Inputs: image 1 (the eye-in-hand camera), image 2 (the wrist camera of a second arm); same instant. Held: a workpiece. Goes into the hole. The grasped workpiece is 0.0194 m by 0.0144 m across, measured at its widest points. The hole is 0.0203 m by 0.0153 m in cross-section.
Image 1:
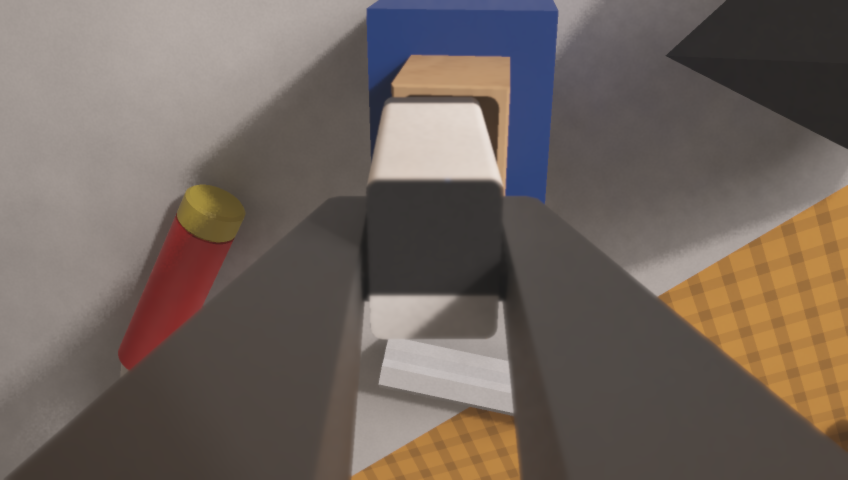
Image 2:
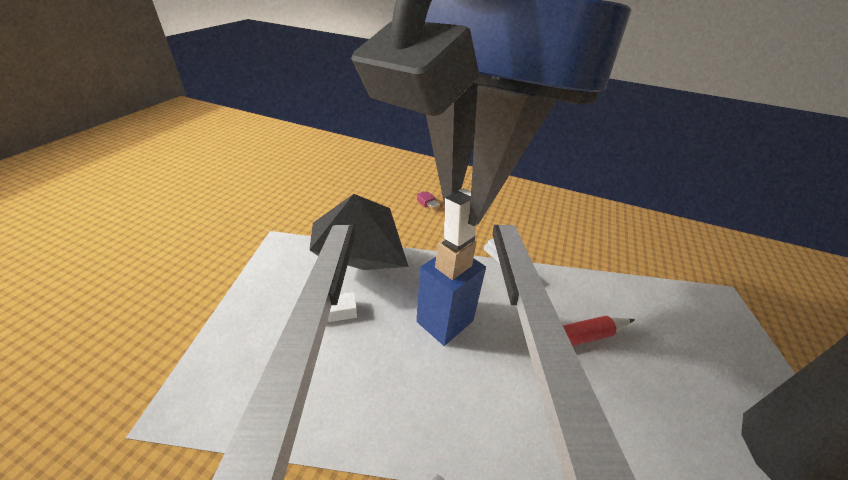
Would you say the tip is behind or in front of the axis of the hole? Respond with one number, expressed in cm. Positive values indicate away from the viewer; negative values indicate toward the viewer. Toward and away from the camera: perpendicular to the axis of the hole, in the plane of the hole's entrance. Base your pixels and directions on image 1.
0.0
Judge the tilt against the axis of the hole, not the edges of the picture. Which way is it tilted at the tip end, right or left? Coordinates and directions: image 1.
left
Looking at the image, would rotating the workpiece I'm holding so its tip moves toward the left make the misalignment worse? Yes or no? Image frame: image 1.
Yes
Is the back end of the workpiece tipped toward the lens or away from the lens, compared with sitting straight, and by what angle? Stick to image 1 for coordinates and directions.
Toward the lens, 2°
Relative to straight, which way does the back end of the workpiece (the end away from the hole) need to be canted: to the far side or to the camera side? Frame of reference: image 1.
Far side
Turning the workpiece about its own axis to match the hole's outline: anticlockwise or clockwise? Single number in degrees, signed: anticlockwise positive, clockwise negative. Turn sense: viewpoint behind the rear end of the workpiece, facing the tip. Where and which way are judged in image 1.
0
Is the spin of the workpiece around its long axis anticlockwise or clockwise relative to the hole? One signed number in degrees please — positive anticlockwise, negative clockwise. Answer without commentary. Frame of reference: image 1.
0
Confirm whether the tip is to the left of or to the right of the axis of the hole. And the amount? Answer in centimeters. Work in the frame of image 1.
0.3 cm left
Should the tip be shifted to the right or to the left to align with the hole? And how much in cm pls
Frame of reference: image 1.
0.3 cm right
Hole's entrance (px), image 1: [449, 158]
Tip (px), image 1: [431, 159]
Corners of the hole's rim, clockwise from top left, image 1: [400, 94], [499, 96], [494, 219], [402, 215]
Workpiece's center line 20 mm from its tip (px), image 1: [432, 205]
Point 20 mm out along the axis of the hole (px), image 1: [438, 203]
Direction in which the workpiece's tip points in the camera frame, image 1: [0.00, -0.40, 0.91]
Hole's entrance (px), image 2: [457, 242]
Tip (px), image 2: [459, 241]
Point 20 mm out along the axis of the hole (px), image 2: [460, 220]
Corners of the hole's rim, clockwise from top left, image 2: [440, 242], [458, 231], [474, 241], [456, 253]
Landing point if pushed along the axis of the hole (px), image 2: [459, 244]
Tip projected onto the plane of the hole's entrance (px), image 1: [433, 152]
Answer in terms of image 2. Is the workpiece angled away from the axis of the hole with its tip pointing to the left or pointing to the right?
Right
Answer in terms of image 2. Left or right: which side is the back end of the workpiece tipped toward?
Left
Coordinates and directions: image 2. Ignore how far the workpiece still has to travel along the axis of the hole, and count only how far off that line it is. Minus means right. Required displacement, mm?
2 mm
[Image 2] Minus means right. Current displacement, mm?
-2 mm
